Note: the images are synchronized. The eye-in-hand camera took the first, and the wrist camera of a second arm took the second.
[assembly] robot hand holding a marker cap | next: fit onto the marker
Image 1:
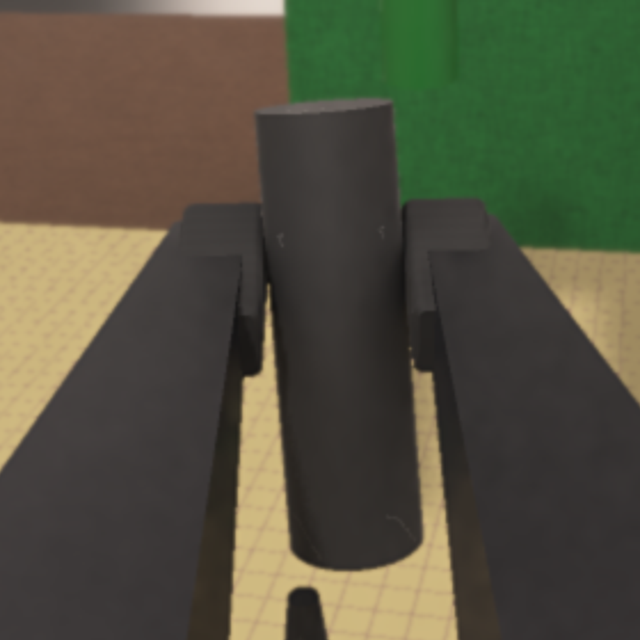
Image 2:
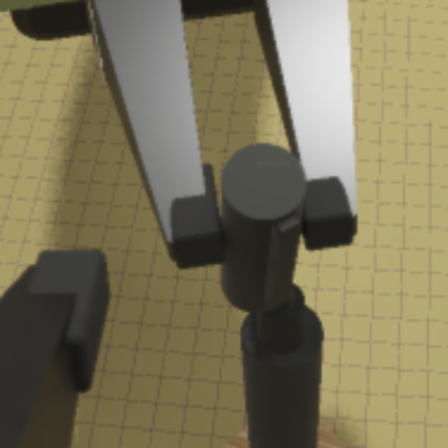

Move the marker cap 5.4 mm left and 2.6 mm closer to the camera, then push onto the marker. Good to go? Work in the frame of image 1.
No. Tilt the marker cap's rear end 12 degrees closer to the camera, pivoting on its leading end. Then make that move, and push it straight on.
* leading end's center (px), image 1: (357, 542)
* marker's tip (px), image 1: (303, 596)
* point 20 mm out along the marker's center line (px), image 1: (291, 408)
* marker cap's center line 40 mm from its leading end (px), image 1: (325, 127)
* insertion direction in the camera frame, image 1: [0.04, 0.95, 0.30]
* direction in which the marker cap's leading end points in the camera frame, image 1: [0.07, 0.99, 0.10]
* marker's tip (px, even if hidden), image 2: (281, 276)
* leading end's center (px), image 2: (255, 281)
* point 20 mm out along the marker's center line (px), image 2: (280, 214)
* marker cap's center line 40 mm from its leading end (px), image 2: (263, 186)
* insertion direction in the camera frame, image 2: [0.00, 0.61, 0.79]
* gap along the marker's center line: 3.7 mm
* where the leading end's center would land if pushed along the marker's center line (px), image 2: (255, 291)
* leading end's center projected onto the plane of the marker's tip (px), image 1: (358, 575)
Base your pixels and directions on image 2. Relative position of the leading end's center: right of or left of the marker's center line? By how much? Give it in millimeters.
left, 4.9 mm
